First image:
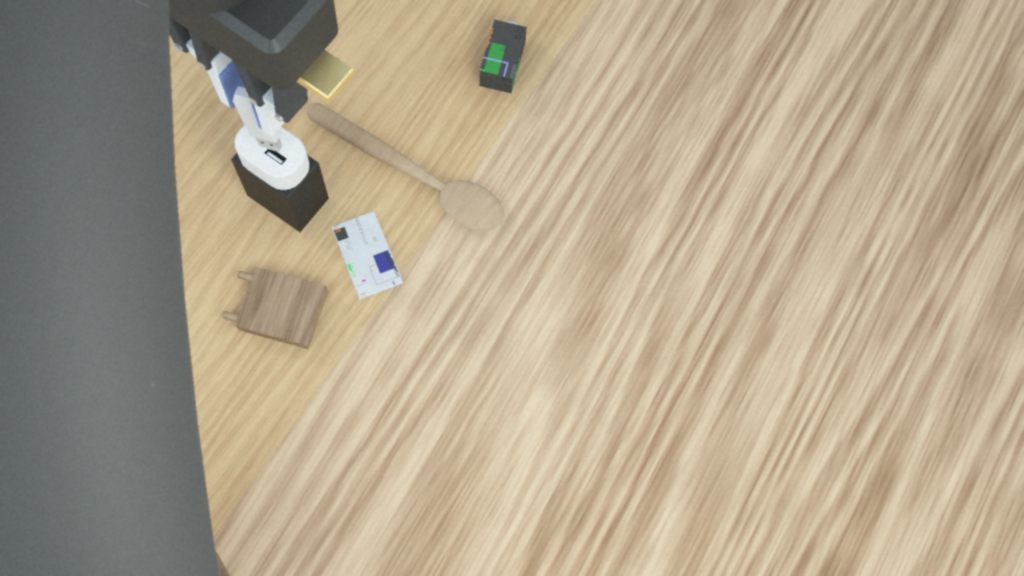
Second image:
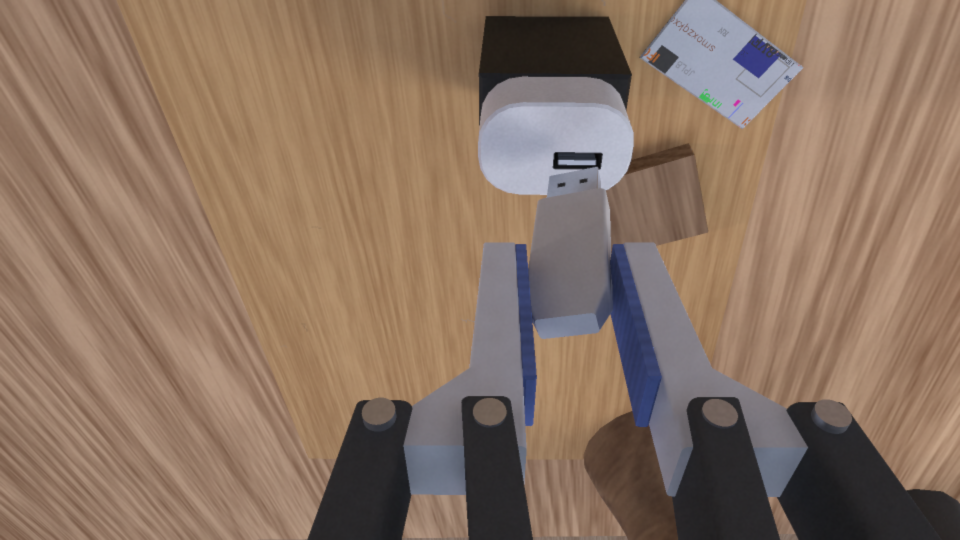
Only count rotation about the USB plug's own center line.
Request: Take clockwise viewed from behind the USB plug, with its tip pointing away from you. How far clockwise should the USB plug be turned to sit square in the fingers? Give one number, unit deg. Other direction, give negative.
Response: +16.9

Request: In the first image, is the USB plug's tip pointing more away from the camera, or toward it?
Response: Away

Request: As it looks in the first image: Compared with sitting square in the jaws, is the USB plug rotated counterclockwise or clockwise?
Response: Counterclockwise
